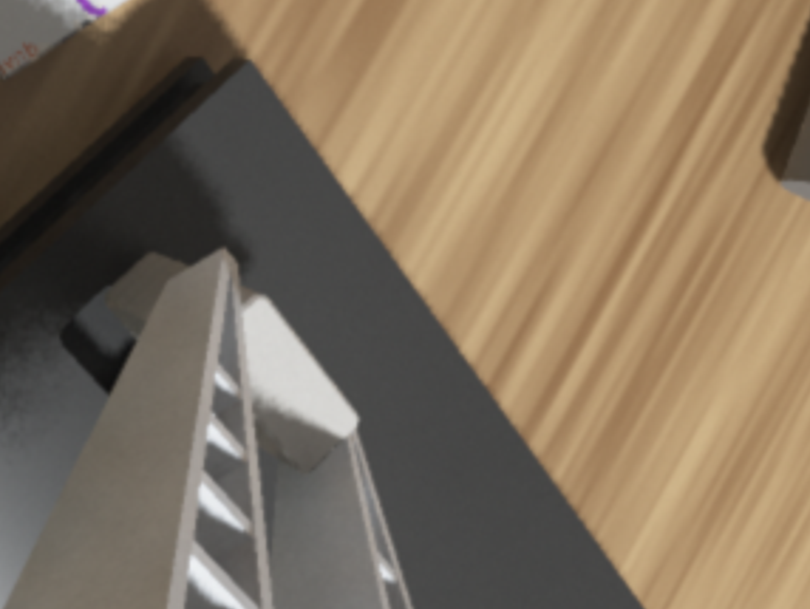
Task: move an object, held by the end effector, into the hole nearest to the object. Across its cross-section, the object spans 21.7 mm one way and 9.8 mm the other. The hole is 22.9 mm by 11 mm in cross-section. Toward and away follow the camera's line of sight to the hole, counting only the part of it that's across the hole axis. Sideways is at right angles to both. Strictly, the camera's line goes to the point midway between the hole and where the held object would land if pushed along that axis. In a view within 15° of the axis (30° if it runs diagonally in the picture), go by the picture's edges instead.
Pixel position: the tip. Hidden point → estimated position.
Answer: (173, 329)

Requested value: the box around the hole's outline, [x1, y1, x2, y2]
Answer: [53, 279, 212, 448]

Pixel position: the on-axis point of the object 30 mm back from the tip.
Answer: (271, 379)

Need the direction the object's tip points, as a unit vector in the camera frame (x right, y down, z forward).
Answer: [-0.44, -0.18, 0.88]

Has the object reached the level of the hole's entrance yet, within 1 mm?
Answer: Yes

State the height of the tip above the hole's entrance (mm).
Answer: 0.8 mm

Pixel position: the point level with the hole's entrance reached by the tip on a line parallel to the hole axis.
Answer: (171, 328)

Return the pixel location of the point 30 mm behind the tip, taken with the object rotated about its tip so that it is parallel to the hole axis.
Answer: (273, 383)

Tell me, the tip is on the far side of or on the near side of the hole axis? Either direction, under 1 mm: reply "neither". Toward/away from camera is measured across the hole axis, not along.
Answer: Far side

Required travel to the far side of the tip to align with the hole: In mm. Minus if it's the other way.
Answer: -1.7

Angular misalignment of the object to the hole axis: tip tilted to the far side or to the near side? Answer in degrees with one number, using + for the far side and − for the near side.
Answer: +1

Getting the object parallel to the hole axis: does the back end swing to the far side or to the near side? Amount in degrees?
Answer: Far side, 1°

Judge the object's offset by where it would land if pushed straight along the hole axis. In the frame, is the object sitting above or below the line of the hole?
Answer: Above

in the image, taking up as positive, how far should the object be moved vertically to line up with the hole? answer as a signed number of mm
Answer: -6.9 mm

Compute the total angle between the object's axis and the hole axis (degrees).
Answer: 1°
